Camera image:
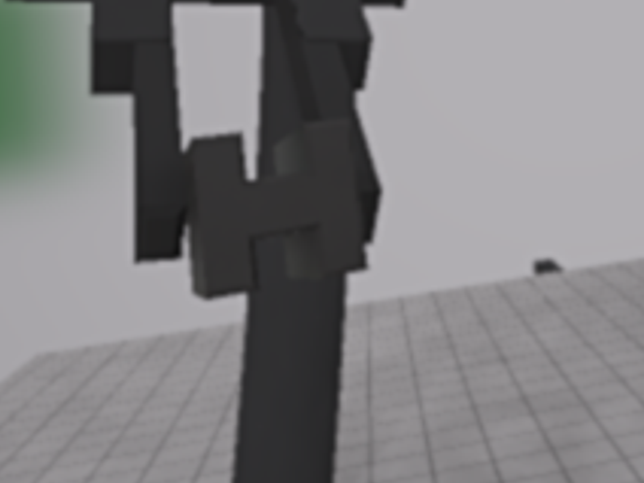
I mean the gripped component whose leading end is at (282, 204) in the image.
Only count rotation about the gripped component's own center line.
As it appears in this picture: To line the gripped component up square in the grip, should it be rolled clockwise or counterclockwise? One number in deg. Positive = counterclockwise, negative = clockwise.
-5

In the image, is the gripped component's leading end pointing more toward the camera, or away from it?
toward

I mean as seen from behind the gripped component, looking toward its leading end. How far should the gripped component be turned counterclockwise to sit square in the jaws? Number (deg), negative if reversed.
5

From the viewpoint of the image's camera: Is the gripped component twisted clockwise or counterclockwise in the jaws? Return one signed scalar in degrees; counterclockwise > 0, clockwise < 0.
5
